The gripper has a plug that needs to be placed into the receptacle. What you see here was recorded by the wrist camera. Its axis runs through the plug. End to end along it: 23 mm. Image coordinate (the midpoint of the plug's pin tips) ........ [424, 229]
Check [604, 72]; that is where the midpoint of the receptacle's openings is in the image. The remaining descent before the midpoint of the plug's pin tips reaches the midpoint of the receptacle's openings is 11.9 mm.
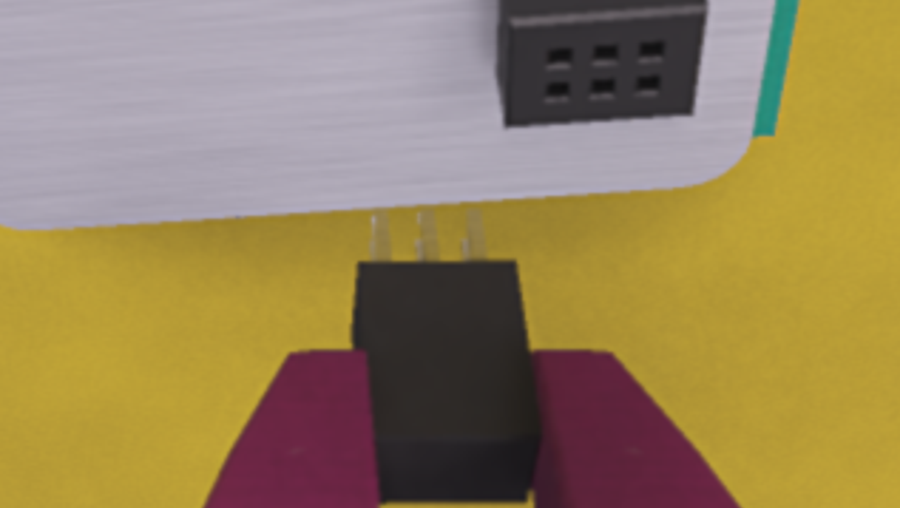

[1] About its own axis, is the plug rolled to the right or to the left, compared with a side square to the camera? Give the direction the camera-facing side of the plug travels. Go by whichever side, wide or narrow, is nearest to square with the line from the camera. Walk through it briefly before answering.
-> Across its tip, its midline runs from [371, 229] to [477, 228]
Square to the camera, that would run from [371, 235] to [477, 222]
So it's rolled about 9° to the right
Answer: Right

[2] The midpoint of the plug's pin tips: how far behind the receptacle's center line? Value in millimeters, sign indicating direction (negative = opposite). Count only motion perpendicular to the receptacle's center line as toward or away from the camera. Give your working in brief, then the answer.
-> Tip at [424, 229], receptacle at [604, 72]
Gap along the axis ≈ 11.9 mm
Pushed straight in, it lands at [412, 121]
Its miss has a component of 15.0 px away from the viewer
Scale that way ≈ 9.25 px/mm
Offset = 15.0 / 9.25 = 1.6 mm
Answer: 1.6
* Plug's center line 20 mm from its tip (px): [448, 442]
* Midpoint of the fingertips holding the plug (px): [444, 376]
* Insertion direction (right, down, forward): [0.01, -0.76, 0.65]
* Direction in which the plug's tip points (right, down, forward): [0.00, -0.77, 0.63]
